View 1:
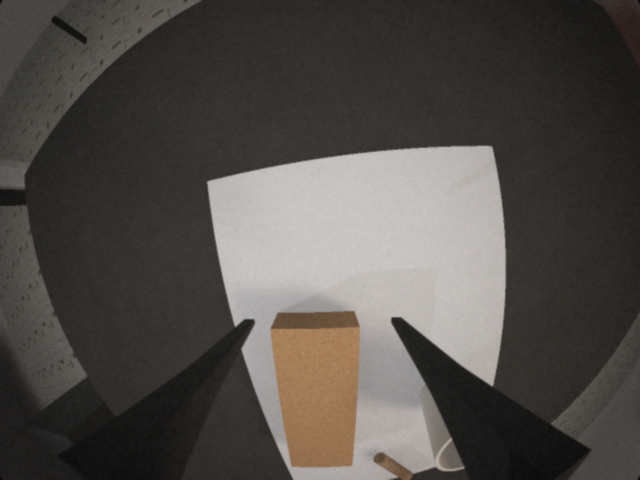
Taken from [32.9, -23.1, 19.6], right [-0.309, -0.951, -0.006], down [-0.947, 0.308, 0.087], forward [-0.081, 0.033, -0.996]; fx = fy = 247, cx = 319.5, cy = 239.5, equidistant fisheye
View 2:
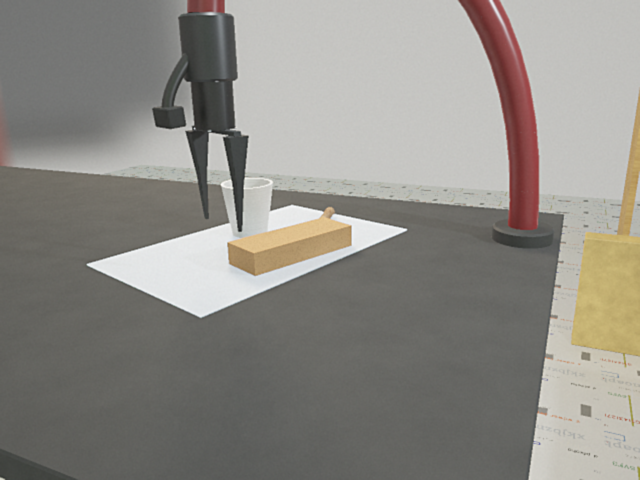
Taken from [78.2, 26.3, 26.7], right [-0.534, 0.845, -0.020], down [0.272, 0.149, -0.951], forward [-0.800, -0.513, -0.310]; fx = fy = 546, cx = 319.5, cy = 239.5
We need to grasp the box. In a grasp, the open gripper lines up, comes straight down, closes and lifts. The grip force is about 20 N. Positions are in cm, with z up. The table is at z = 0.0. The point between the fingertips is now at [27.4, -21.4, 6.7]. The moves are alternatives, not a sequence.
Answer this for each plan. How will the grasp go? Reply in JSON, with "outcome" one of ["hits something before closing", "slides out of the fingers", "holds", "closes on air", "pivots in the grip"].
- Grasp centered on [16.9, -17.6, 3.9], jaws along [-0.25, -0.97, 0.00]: {"outcome": "closes on air"}
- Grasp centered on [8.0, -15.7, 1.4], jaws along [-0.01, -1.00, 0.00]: {"outcome": "slides out of the fingers"}
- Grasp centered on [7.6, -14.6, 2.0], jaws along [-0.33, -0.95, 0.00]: {"outcome": "closes on air"}
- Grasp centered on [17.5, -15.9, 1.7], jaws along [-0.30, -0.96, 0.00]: {"outcome": "hits something before closing"}
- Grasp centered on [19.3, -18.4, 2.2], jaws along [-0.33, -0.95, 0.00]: {"outcome": "holds"}
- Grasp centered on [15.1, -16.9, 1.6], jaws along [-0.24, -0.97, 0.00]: {"outcome": "holds"}
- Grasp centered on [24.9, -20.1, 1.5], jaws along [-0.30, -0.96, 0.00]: {"outcome": "holds"}
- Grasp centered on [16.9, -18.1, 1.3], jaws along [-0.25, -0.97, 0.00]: {"outcome": "holds"}
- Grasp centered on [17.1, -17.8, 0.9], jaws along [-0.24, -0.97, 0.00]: {"outcome": "holds"}
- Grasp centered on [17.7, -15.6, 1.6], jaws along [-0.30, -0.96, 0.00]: {"outcome": "hits something before closing"}
